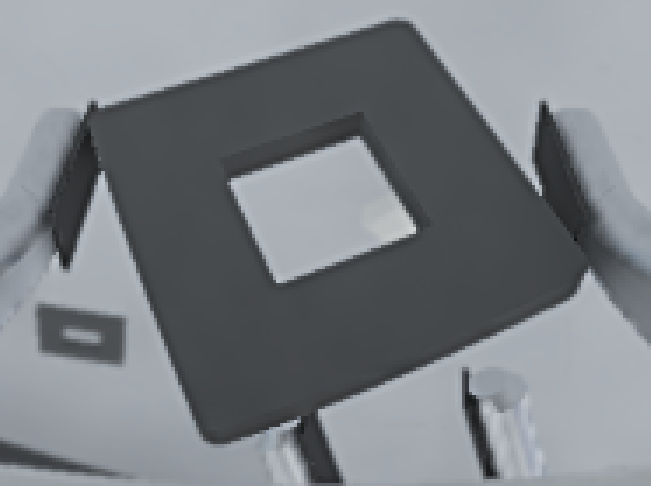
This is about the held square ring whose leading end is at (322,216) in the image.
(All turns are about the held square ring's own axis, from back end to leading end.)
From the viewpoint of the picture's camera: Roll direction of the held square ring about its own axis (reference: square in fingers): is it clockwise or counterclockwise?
Counterclockwise
